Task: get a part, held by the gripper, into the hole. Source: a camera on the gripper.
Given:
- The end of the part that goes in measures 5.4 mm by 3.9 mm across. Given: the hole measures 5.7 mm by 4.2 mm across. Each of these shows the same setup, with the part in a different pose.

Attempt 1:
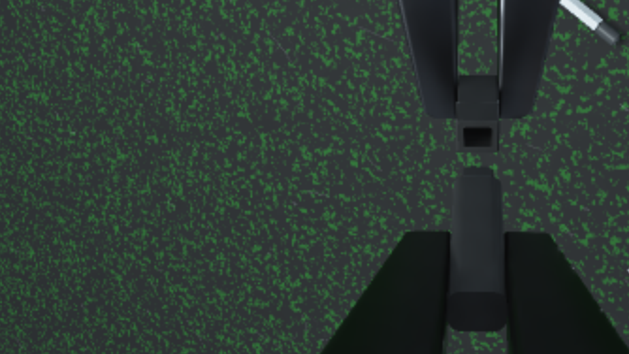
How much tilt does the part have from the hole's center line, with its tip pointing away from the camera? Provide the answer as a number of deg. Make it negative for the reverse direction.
0
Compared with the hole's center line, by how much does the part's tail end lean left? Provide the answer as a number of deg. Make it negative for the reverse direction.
0
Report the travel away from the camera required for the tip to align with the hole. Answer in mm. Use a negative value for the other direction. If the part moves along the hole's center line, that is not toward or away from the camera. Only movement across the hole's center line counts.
0.0
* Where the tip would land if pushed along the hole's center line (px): [477, 137]
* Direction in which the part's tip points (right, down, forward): [0.03, -0.34, 0.94]
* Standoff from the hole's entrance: 14.0 mm

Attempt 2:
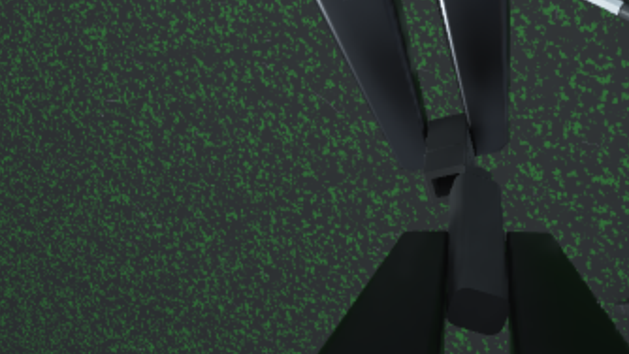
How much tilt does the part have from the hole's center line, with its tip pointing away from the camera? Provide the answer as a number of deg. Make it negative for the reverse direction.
0
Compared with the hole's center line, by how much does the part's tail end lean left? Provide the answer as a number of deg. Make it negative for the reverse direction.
-1
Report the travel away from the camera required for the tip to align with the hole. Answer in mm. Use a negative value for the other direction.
6.2
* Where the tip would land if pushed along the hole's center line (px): [474, 156]
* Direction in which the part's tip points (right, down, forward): [0.02, -0.34, 0.94]
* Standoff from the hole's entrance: 5.8 mm

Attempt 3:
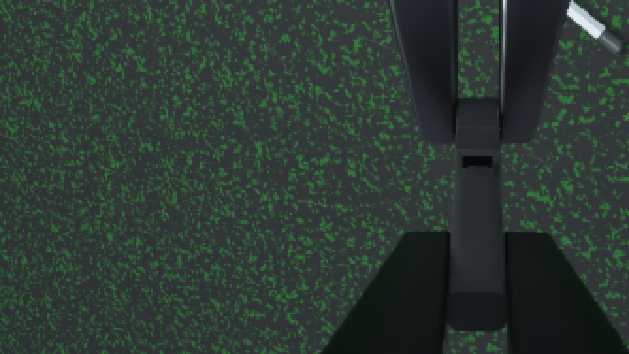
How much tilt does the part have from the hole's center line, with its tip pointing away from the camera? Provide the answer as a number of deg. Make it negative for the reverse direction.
0
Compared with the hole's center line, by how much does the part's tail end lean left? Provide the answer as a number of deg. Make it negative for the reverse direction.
0
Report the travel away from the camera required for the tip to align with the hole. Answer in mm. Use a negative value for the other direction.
0.0
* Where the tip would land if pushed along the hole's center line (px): [477, 166]
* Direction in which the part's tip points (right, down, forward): [0.03, -0.34, 0.94]
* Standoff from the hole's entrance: 1.9 mm

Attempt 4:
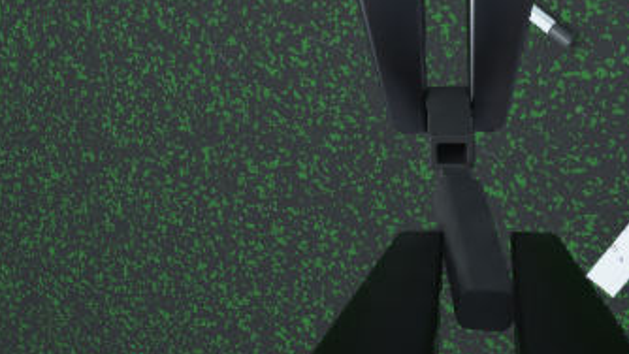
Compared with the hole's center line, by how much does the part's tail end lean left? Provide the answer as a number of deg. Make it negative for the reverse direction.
-4
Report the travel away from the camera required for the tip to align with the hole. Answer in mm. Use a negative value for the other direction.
-2.3
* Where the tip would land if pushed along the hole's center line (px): [452, 164]
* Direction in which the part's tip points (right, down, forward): [-0.11, -0.33, 0.94]
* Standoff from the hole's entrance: 3.0 mm

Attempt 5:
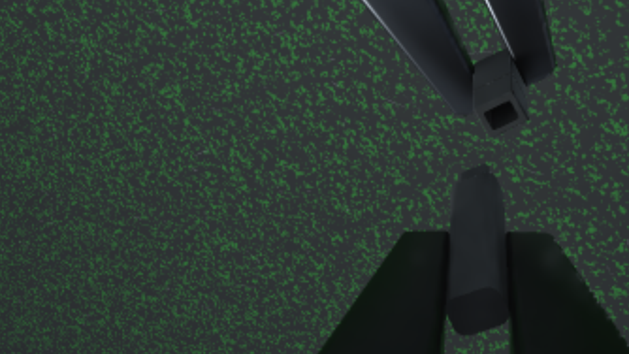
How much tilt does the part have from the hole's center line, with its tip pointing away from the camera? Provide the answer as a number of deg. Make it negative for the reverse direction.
0
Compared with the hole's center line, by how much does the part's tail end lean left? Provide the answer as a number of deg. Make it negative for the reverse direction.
0
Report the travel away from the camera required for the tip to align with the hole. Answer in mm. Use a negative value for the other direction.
-7.0
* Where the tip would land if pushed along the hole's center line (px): [477, 149]
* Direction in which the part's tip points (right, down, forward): [0.03, -0.34, 0.94]
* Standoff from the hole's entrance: 8.6 mm

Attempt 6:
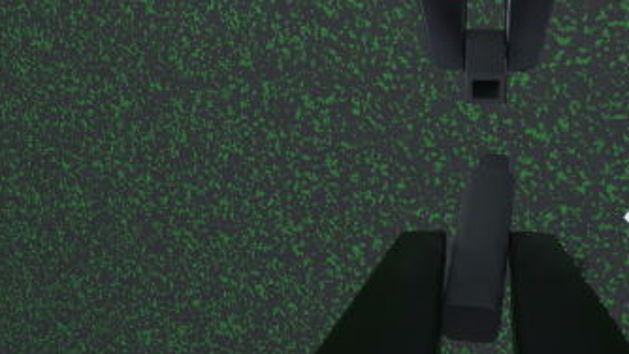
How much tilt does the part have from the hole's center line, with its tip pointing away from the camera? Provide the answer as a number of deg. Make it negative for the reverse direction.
-4
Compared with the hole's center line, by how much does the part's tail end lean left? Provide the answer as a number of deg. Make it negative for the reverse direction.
6
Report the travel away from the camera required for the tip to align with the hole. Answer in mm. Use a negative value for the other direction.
-1.9
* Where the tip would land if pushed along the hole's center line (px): [493, 97]
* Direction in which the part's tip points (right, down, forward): [0.14, -0.45, 0.88]
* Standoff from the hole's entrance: 24.1 mm

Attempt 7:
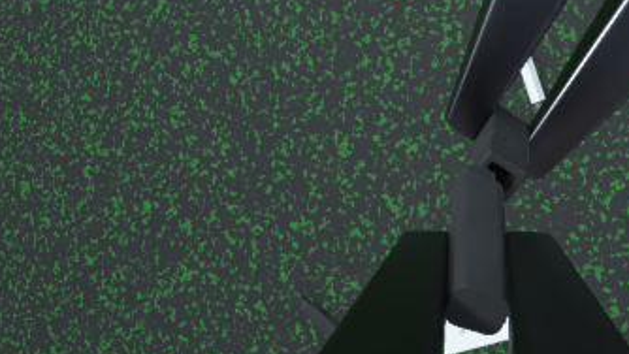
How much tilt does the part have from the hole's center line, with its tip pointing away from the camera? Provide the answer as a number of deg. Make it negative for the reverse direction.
-2
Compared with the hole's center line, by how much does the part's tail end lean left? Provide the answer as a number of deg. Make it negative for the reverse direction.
-3
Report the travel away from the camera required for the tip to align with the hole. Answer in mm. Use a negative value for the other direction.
0.9
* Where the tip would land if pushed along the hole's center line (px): [477, 171]
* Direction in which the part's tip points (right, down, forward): [0.03, -0.34, 0.94]
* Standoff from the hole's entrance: 0.3 mm

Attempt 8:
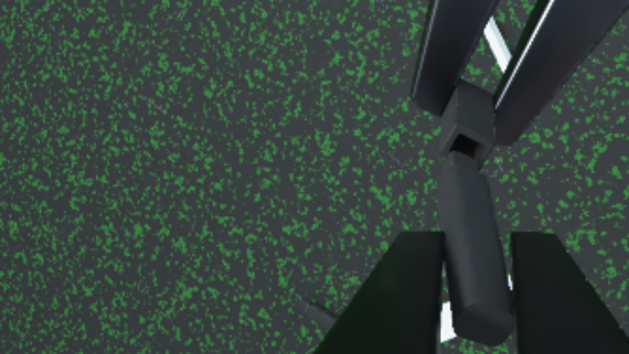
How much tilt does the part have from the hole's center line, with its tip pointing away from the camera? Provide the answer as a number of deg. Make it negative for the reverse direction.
-9
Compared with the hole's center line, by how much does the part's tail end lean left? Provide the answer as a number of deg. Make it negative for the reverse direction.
-6
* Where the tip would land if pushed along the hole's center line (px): [458, 148]
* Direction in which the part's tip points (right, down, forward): [-0.08, -0.46, 0.89]
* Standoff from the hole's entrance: 3.8 mm
